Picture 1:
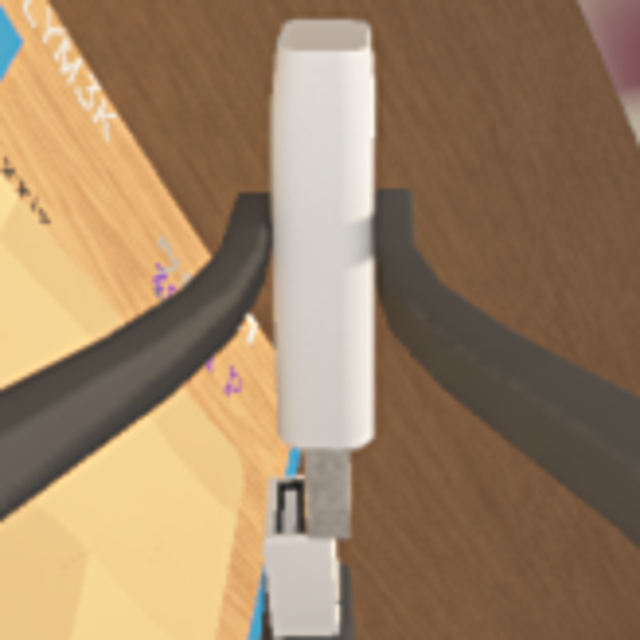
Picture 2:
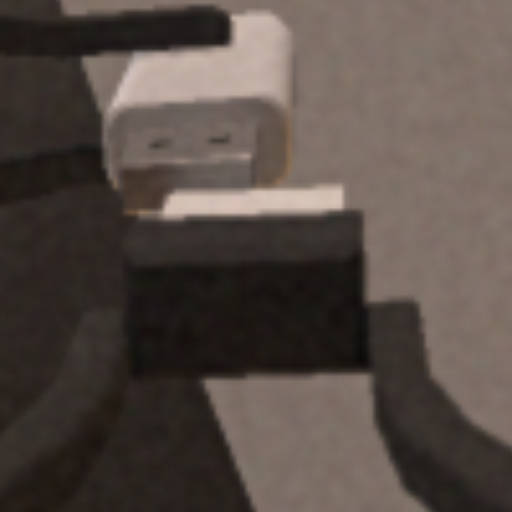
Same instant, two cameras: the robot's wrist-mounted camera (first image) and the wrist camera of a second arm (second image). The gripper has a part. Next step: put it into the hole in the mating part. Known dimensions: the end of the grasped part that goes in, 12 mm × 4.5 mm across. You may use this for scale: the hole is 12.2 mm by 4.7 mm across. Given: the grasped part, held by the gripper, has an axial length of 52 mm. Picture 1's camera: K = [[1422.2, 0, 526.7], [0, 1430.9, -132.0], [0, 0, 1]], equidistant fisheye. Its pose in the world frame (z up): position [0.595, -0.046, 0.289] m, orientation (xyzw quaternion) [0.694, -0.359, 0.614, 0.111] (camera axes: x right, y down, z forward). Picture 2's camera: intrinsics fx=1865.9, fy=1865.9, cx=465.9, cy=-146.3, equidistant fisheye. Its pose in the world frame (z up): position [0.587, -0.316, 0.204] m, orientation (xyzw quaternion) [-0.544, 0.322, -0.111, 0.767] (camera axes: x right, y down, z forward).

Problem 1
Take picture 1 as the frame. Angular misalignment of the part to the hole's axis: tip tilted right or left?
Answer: Left
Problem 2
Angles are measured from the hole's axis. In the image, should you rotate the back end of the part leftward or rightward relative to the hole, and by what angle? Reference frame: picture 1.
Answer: Leftward, 3°
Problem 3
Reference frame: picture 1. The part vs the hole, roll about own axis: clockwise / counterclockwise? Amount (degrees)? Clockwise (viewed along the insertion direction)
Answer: 2° clockwise
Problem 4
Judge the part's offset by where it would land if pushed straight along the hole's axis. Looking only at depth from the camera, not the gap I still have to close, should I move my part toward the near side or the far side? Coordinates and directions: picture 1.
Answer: Toward the far side.
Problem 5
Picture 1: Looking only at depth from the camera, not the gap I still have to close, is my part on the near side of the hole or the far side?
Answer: It's on the near side.
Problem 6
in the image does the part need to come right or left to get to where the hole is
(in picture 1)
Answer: left
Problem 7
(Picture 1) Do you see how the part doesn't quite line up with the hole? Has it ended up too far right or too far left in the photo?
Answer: It's ended up too far right.
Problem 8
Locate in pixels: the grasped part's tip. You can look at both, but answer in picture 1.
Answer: (329, 511)
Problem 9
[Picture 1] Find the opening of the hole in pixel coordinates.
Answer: (297, 505)
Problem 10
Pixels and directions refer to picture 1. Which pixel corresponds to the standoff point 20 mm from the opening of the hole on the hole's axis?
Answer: (283, 345)
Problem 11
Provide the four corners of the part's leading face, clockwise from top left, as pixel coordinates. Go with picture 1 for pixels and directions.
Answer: (310, 484), (351, 485), (349, 540), (305, 540)
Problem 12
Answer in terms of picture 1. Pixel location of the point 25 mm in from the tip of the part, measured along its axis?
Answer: (325, 300)
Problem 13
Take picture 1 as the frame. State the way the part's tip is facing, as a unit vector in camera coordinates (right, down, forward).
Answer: [-0.03, 1.00, 0.08]
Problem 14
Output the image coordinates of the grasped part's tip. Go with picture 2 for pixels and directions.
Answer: (188, 184)
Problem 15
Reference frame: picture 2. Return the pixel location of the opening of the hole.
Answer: (257, 230)
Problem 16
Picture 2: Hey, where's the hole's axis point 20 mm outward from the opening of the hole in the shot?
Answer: (265, 176)
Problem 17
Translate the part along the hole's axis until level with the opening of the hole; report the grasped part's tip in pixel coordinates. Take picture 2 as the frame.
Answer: (186, 191)
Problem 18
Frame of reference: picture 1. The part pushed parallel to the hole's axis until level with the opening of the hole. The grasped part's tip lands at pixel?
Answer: (331, 531)
